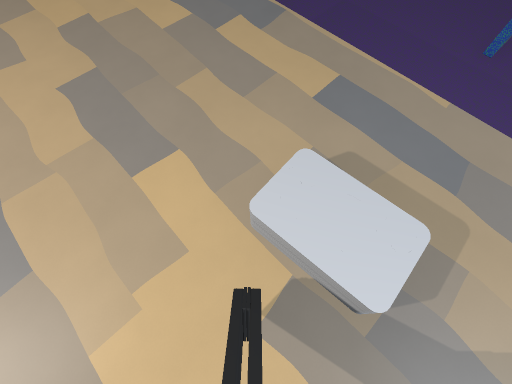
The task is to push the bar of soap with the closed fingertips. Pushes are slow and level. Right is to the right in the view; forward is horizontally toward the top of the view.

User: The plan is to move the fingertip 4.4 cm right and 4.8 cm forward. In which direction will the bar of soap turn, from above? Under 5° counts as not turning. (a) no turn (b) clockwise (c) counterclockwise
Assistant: b
